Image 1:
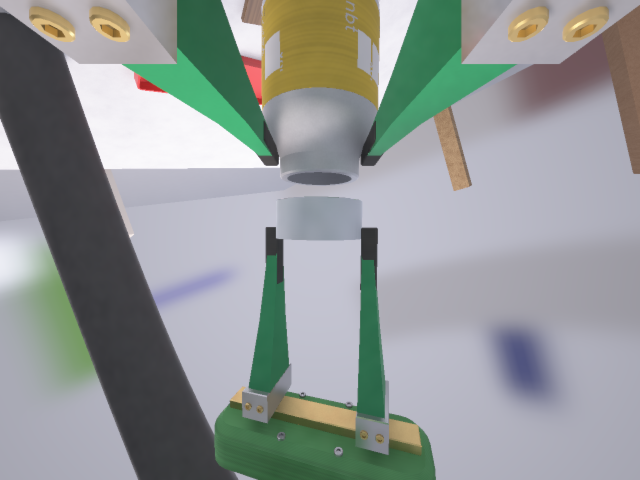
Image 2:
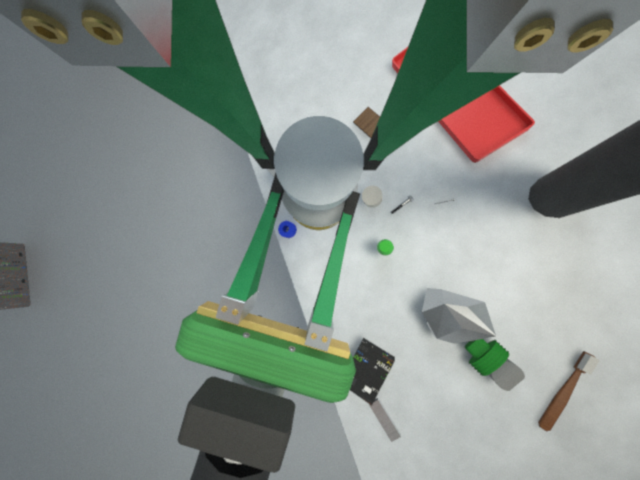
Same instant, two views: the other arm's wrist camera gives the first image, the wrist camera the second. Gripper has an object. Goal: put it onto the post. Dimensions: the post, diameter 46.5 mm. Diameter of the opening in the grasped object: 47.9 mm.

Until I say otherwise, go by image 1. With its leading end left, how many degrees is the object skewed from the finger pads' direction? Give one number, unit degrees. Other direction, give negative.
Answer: 0
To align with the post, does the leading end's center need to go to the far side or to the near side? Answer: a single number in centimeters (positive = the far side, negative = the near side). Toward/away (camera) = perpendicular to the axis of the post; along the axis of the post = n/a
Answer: 0.00
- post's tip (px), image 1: [319, 179]
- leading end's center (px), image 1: [319, 201]
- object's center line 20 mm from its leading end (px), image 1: [318, 235]
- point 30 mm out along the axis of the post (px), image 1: [319, 229]
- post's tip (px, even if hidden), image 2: [318, 177]
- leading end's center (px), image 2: [318, 171]
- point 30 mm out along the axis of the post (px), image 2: [318, 163]
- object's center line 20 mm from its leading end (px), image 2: [319, 161]
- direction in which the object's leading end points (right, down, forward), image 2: [-0.01, 0.02, 1.00]
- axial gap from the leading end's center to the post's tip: 1.33 cm
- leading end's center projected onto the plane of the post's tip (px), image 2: [318, 177]
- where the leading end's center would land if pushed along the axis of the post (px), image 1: [319, 179]
